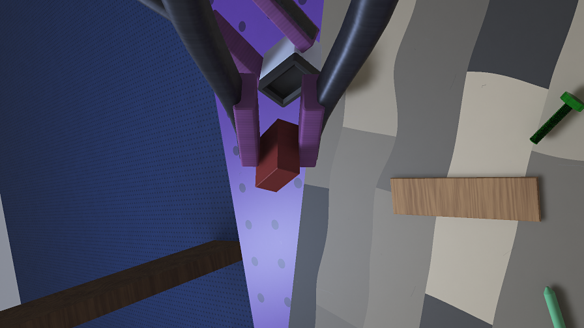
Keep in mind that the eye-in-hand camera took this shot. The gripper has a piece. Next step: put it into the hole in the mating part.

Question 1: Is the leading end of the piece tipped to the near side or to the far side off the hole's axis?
Near side
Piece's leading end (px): (277, 132)

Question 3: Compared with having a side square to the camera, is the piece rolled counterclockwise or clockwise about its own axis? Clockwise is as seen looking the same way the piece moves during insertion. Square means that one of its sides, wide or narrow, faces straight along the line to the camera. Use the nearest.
Clockwise
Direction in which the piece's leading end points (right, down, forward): [-0.01, -0.87, 0.49]
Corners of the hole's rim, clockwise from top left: (266, 89), (294, 67), (311, 81), (282, 101)

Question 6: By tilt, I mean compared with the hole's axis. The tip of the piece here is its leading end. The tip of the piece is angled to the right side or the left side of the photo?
It is angled to the left side.

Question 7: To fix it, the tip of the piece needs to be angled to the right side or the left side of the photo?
It needs to be angled to the right side.
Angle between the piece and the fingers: 90 degrees

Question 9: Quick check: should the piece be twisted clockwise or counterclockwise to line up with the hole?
clockwise

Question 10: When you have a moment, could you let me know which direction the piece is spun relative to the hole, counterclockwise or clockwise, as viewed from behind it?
Counterclockwise
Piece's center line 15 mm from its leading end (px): (277, 166)

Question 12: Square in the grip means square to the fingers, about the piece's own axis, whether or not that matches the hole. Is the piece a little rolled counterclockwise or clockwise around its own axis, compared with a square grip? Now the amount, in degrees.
29 degrees clockwise
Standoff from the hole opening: 29.1 mm
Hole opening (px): (288, 85)
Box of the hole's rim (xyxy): [266, 67, 311, 101]

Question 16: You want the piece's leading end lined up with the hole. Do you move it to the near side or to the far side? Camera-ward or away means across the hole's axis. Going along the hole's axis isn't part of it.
Far side

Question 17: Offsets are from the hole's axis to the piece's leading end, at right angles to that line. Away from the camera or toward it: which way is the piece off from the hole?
toward
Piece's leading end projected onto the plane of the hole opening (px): (284, 81)
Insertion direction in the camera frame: [0.07, -0.79, 0.61]
